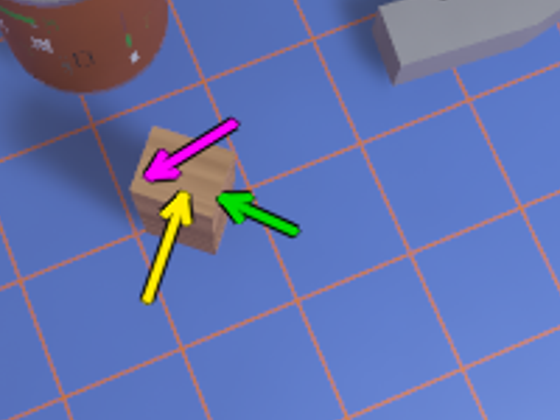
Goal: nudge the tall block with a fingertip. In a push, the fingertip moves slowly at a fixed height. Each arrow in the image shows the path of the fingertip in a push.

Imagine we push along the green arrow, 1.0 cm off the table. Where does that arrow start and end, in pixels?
From [294, 231] to [223, 198]

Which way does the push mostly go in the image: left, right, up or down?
left

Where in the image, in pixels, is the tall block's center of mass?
[186, 195]

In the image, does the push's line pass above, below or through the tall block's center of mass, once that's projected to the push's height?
Above it

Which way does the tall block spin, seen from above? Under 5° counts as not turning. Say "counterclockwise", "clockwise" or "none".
counterclockwise
